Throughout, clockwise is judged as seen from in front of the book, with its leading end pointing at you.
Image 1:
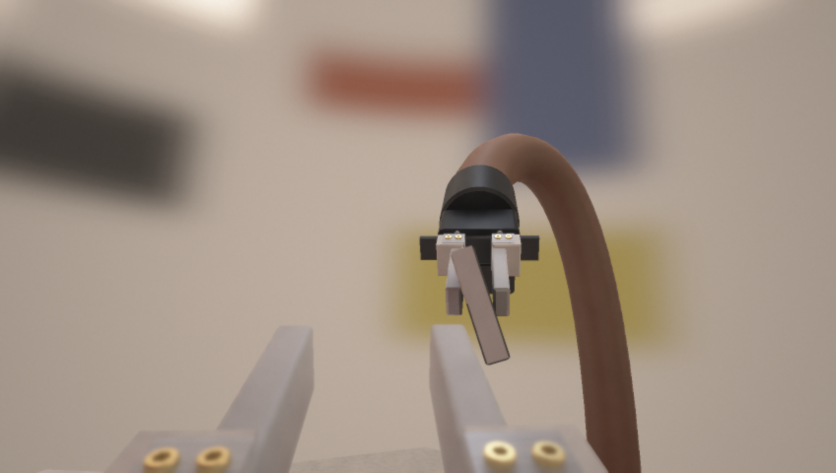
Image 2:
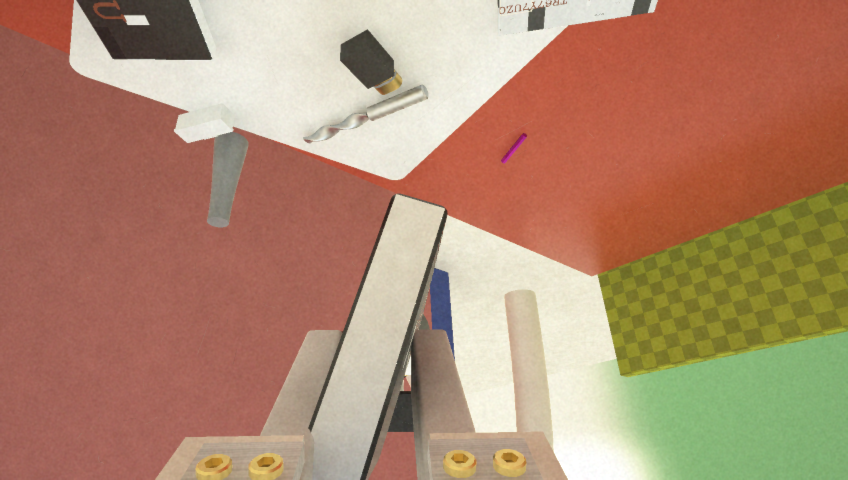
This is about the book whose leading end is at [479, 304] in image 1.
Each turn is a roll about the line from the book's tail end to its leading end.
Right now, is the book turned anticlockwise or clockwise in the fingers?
Anticlockwise
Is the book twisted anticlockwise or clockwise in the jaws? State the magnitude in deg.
Anticlockwise, 17.9°
